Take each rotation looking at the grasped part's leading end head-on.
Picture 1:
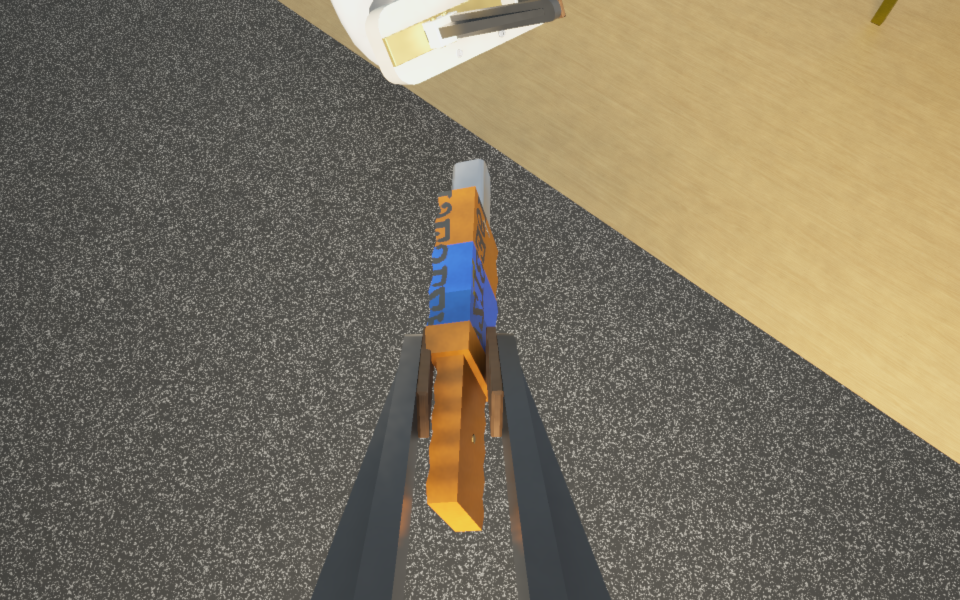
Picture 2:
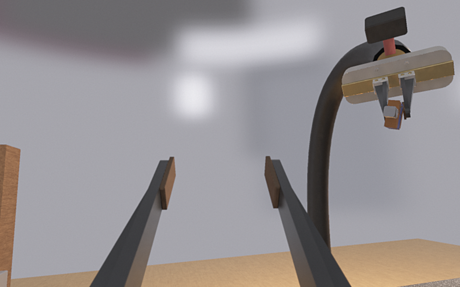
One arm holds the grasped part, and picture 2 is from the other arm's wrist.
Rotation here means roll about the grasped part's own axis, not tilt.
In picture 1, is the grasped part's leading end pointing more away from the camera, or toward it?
away
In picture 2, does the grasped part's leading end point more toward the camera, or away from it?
toward
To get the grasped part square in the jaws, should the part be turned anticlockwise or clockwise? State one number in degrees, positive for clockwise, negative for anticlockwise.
-16
